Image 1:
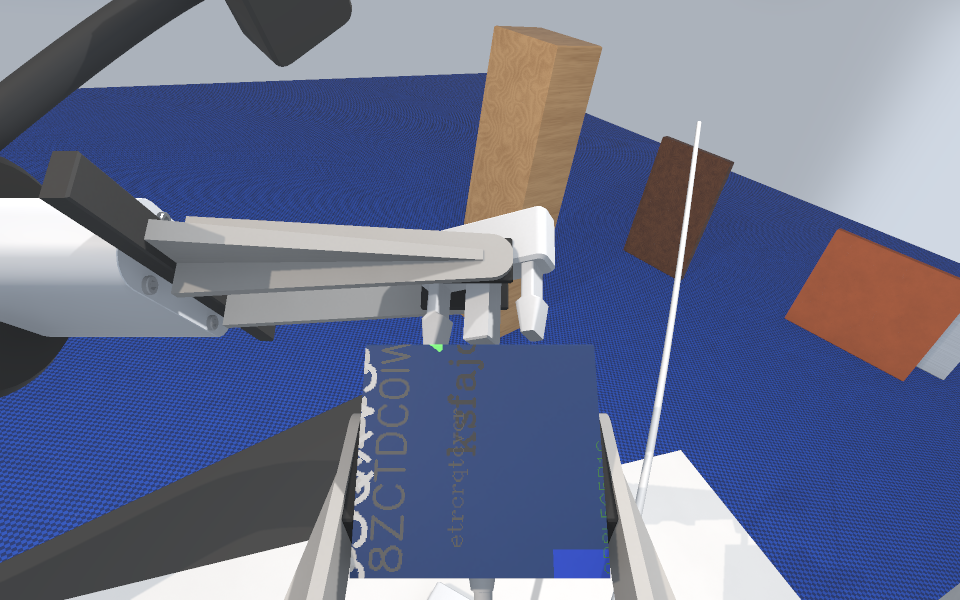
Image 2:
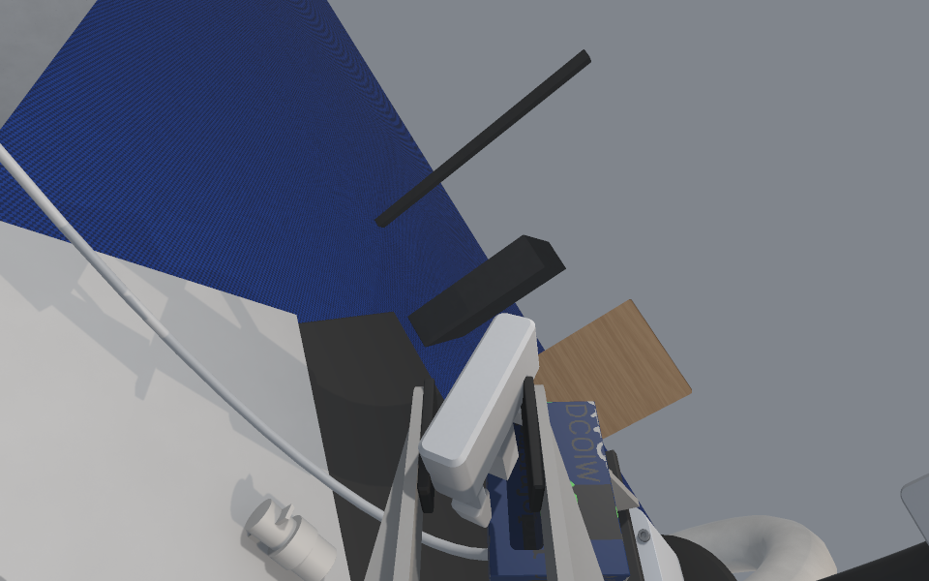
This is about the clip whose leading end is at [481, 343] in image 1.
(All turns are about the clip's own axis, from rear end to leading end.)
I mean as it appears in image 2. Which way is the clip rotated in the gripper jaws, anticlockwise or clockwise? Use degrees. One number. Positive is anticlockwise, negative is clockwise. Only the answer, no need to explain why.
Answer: -27.1
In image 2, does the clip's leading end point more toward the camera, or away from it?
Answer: Away
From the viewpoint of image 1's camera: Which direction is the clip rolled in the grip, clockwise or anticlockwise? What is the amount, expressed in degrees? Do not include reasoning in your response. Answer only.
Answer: 27.1 degrees anticlockwise
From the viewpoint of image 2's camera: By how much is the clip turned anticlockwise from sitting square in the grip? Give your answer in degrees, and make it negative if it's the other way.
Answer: -27.1
